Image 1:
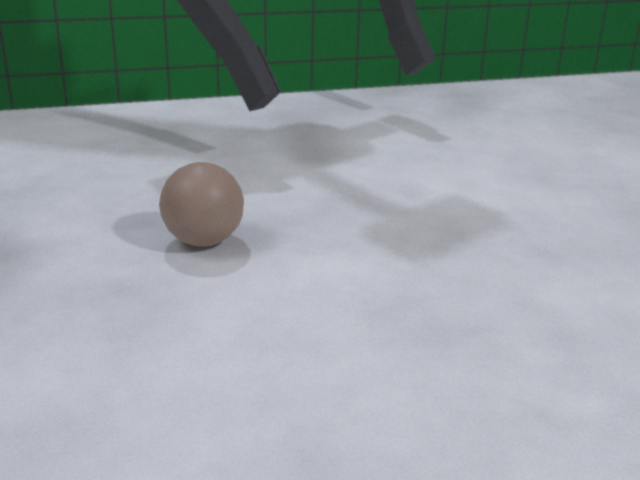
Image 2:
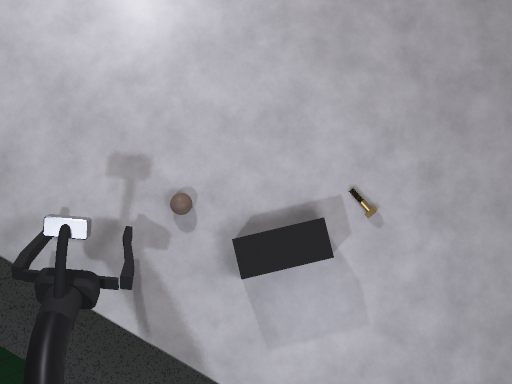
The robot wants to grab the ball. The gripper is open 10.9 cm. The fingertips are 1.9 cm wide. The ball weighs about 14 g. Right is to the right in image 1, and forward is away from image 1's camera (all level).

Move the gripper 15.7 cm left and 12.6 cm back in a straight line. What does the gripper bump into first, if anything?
The block
